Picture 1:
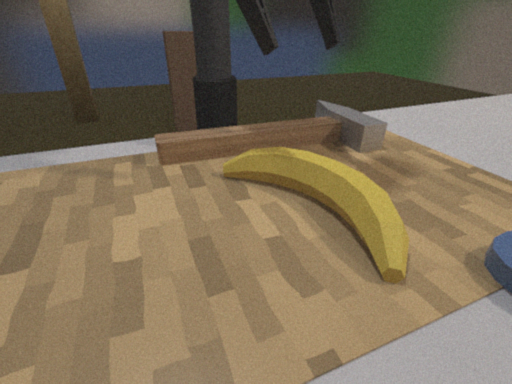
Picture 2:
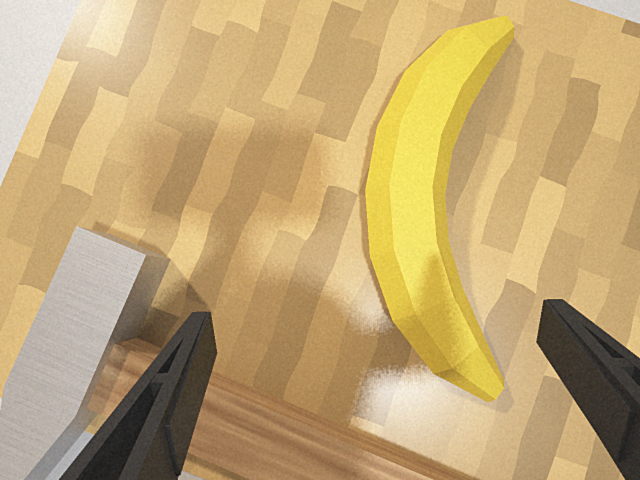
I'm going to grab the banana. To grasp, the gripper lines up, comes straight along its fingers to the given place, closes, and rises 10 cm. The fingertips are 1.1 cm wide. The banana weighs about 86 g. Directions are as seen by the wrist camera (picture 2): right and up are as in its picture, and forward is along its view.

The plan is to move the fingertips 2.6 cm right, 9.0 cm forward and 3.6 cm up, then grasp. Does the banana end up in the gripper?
Yes.

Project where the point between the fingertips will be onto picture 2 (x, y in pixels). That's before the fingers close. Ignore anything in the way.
(414, 199)

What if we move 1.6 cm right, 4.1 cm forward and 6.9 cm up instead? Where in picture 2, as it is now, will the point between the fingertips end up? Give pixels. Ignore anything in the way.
(413, 80)

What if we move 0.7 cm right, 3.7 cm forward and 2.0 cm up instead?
(384, 239)

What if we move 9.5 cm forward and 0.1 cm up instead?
(350, 284)
